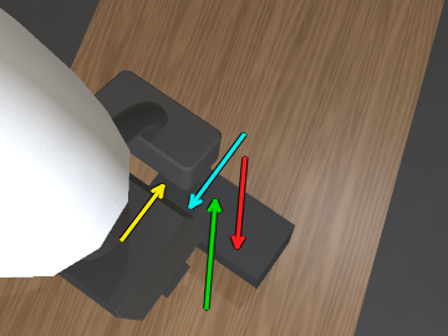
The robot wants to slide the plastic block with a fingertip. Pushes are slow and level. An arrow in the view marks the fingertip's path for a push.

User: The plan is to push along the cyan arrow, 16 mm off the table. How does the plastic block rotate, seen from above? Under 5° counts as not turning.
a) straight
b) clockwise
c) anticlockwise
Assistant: c
